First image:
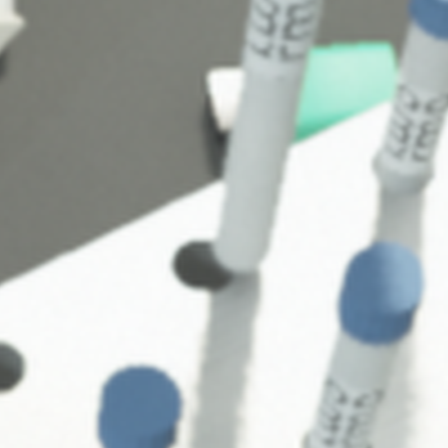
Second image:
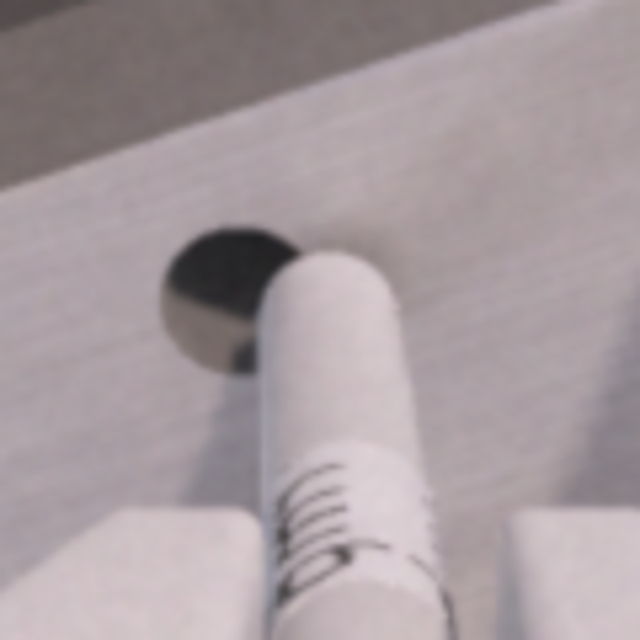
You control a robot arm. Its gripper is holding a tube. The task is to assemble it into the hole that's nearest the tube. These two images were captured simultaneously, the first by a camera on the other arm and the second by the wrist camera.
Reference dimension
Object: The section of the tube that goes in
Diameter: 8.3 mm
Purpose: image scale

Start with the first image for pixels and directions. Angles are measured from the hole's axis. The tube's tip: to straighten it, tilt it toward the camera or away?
Away, by 7.4°.

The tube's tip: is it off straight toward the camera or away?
Toward, by 7.4°.

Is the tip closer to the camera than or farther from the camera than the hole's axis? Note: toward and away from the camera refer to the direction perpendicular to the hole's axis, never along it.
farther

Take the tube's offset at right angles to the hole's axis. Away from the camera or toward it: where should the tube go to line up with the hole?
Toward it
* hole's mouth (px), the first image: (203, 265)
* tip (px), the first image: (242, 251)
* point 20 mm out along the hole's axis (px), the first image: (216, 181)
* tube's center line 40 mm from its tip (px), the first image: (280, 39)
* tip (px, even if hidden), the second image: (328, 316)
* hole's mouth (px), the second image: (239, 301)
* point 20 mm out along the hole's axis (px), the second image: (223, 441)
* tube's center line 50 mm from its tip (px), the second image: (358, 624)
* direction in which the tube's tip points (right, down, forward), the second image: [-0.08, -0.13, 0.99]
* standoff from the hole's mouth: 2 mm
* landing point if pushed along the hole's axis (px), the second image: (328, 302)
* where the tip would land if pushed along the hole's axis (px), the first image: (240, 260)
